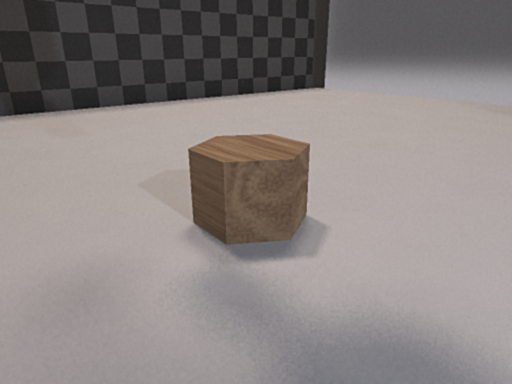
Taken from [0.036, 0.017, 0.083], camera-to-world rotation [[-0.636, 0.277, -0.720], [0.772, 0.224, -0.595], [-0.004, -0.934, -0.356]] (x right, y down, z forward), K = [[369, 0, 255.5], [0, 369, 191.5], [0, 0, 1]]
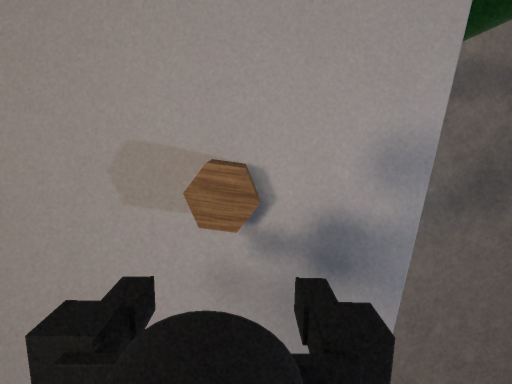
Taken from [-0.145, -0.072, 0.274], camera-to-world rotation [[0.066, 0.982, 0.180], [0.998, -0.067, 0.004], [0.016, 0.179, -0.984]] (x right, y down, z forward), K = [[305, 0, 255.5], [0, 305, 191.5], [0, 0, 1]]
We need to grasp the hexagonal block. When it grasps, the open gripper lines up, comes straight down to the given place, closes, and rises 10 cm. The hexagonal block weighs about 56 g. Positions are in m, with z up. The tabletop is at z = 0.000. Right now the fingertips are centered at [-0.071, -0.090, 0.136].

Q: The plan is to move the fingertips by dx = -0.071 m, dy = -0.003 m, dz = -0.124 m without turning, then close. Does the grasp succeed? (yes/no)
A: no

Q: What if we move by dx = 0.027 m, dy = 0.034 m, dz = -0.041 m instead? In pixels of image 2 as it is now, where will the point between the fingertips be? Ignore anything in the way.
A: [286, 295]

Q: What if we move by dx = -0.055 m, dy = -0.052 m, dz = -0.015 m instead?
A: [115, 184]

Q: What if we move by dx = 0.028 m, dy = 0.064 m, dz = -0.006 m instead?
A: [353, 327]
